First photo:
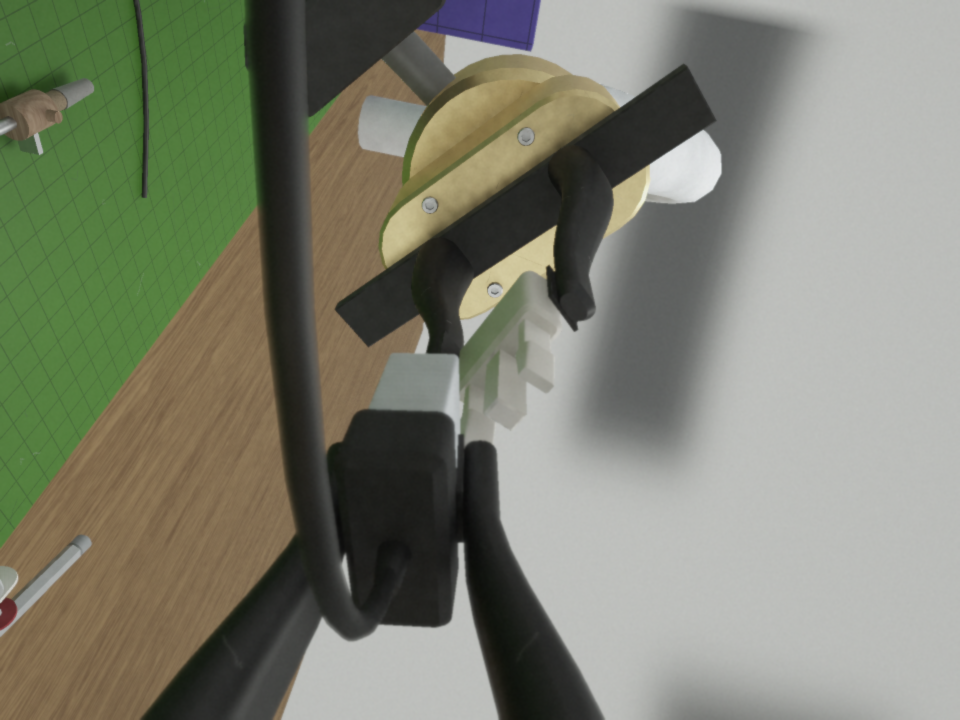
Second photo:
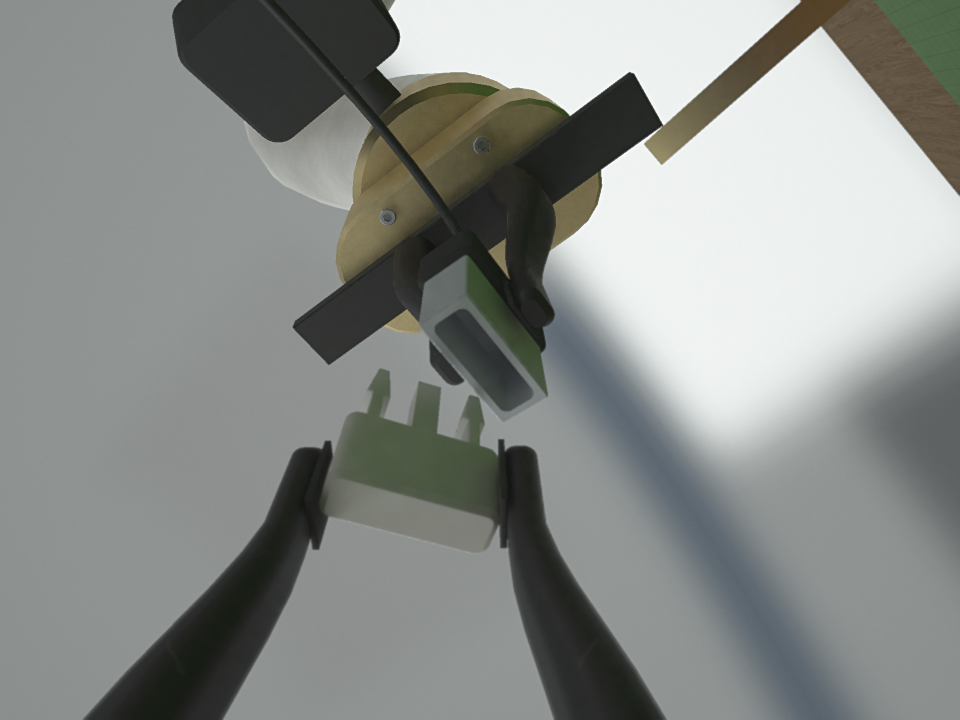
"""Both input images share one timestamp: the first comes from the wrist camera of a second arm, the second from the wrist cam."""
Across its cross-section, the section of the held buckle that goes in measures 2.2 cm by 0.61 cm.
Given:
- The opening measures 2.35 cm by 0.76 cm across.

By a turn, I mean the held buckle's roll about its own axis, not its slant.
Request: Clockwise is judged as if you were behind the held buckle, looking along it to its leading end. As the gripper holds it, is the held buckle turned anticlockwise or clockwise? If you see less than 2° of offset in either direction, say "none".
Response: clockwise
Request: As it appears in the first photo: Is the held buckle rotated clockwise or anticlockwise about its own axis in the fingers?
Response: anticlockwise
